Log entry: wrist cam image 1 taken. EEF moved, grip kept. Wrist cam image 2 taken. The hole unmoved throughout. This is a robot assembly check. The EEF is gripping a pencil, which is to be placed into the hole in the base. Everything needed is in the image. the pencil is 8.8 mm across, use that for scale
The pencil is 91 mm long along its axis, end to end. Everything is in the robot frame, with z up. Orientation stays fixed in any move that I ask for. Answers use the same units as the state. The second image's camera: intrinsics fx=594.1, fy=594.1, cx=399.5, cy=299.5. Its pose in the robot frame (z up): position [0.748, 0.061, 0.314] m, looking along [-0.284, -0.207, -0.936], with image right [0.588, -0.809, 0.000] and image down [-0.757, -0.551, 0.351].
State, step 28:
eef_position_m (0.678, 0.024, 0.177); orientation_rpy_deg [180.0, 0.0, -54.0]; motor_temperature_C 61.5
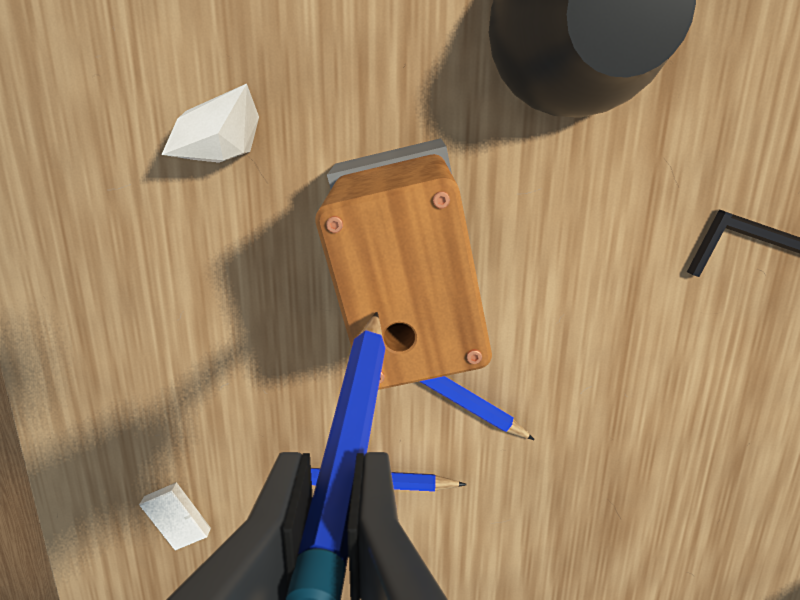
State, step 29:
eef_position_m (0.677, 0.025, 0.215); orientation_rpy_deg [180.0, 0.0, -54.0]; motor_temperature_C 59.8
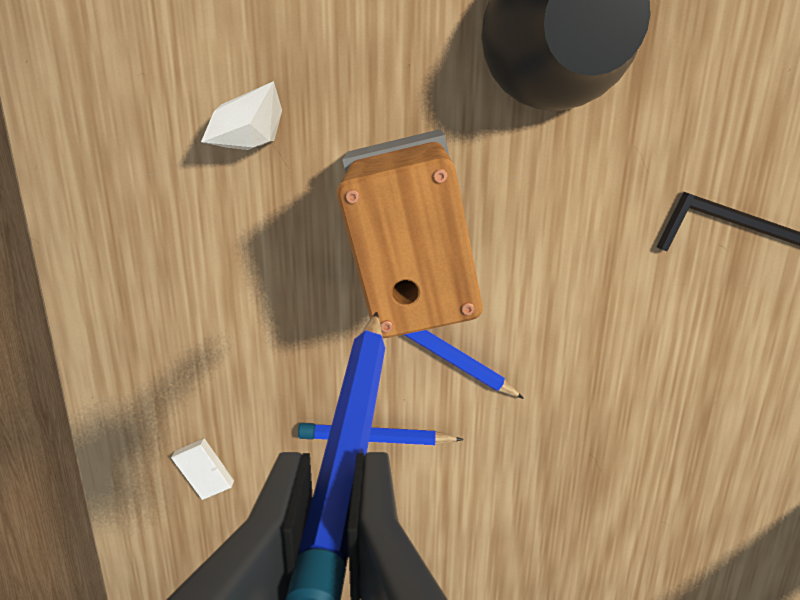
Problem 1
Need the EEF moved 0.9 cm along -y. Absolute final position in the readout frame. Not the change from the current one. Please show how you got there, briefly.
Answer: Now at (0.677, 0.025, 0.215)
Move by (0.000, -0.009, 0.000)
x: 0.677 + 0.000 = 0.677
y: 0.025 - 0.009 = 0.016
z: 0.215 + 0.000 = 0.215
Answer: (0.677, 0.016, 0.215)

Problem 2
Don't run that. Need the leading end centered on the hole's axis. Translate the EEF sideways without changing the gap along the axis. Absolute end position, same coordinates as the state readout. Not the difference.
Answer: (0.676, 0.013, 0.215)

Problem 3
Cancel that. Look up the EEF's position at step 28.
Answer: (0.678, 0.024, 0.177)
